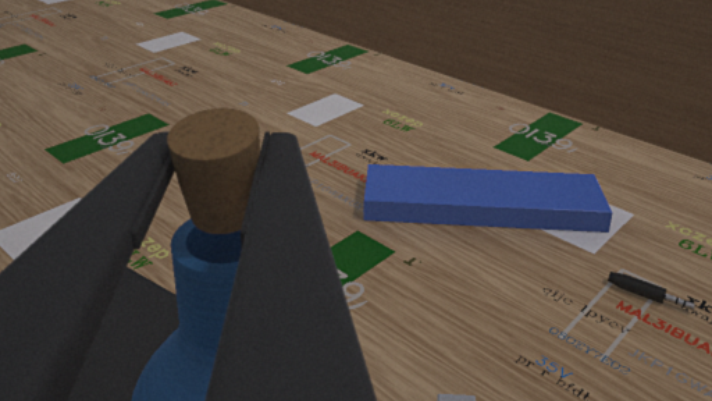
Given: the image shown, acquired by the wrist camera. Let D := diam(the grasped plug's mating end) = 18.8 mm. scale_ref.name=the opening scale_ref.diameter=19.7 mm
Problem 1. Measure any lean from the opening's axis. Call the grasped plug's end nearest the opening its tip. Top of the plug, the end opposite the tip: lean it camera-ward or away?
Away

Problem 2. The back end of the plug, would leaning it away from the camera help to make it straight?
Yes

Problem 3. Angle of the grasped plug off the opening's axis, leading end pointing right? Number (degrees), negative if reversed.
+4

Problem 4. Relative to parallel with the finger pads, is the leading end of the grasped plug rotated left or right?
right

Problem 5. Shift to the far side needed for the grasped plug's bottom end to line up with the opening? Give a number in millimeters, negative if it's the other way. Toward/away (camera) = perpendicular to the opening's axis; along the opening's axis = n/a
0

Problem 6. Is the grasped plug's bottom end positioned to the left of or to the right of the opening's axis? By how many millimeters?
0 mm

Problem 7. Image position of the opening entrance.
[227, 237]

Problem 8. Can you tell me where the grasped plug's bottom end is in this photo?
[225, 210]

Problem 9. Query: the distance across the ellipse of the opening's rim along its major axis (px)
84

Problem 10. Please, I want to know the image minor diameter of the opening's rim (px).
48

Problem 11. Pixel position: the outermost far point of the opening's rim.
[226, 214]

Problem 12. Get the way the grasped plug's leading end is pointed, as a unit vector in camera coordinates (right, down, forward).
[0.02, 0.86, 0.52]

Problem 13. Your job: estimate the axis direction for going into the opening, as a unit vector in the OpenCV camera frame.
[-0.02, 0.92, 0.40]

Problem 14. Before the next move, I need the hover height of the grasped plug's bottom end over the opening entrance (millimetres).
8

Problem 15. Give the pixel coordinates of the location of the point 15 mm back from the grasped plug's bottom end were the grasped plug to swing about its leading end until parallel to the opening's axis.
[221, 154]

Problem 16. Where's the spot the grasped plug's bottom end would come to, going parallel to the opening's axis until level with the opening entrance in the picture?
[227, 236]
